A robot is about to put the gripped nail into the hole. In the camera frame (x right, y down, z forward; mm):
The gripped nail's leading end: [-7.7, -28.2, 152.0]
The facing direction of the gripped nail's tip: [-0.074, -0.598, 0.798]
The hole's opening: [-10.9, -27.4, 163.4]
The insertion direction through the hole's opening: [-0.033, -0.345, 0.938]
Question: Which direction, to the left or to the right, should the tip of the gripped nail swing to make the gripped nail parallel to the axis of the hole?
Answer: Right
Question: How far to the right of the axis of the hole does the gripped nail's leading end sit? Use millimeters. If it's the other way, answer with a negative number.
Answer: +2.8
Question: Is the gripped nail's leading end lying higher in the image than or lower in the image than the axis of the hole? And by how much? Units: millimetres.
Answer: Higher, 4.7 mm
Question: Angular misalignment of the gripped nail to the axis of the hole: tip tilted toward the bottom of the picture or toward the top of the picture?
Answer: Up
